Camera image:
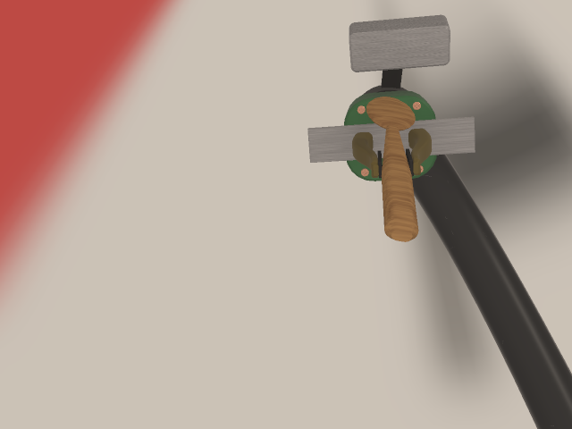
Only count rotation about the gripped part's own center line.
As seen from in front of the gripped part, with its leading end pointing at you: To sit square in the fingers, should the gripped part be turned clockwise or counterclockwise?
counterclockwise
